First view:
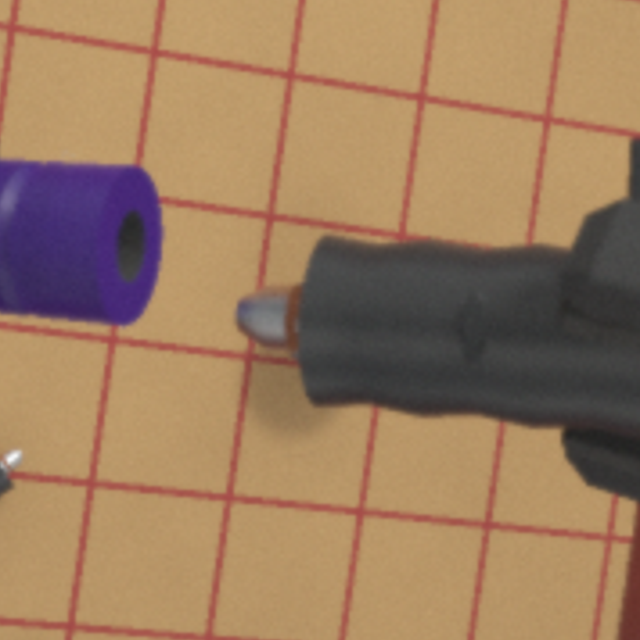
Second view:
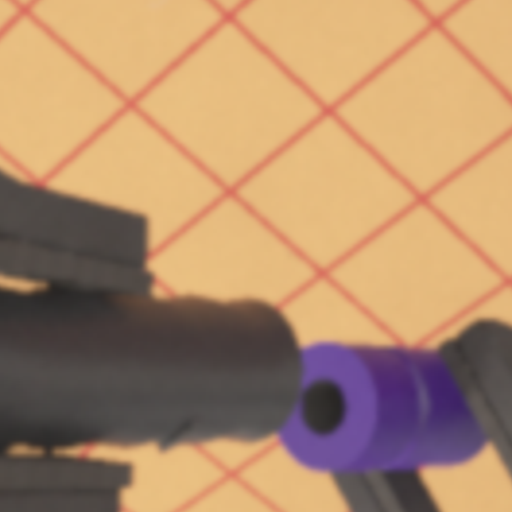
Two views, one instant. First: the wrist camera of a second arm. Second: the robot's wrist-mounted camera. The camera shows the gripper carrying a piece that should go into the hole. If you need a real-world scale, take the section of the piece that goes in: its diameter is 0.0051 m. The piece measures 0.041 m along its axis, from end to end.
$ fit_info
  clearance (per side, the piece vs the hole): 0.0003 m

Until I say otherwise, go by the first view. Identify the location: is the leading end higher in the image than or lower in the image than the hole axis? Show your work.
Leading end at (241, 314), hole at (131, 246)
Gap along the axis ≈ 9.3 mm
Pushed straight in, it lands at (131, 304)
Its miss has a component of 58.0 px toward the bottom of the picture
Scale that way ≈ 12.51 px/mm
Offset = 58.0 / 12.51 = 4.6 mm
=> lower
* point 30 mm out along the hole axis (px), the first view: (523, 276)
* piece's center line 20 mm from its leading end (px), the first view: (510, 333)
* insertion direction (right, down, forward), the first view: [-0.89, -0.06, 0.45]
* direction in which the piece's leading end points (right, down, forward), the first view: [-0.89, -0.04, 0.45]
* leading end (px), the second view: (292, 370)
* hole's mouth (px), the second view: (322, 406)
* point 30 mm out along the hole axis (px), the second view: (107, 405)
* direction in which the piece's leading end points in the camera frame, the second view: [0.66, 0.02, 0.75]
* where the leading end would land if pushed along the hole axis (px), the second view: (351, 372)
